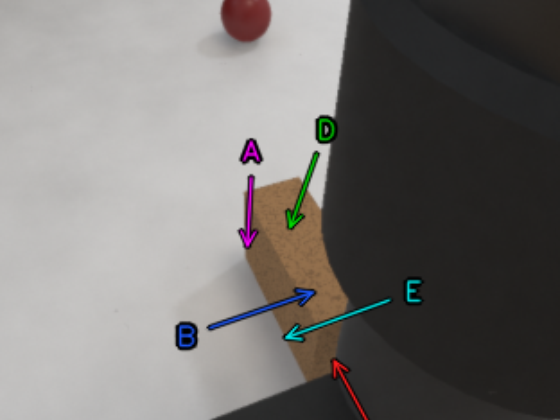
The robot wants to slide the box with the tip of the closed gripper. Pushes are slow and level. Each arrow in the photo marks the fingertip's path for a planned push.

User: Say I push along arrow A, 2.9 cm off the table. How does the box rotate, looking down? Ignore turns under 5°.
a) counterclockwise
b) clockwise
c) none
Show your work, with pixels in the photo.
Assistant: The push goes from [251, 177] to [247, 245].
In the photo, it goes mostly down.
The center of mass is at [303, 277]. Projected to the push's height, it's at [304, 270].
The push's line passes left of the center of mass.
Pushing down, left of the center of mass, turns it counterclockwise.
Answer: a
